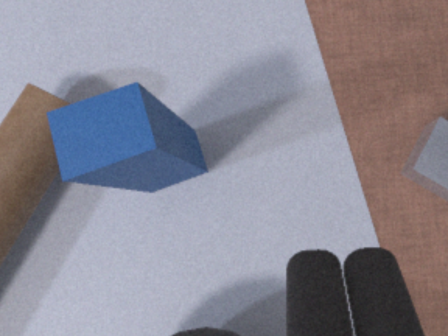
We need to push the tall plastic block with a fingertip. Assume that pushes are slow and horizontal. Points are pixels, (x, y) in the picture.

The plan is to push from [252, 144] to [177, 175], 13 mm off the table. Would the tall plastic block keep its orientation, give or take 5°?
No.
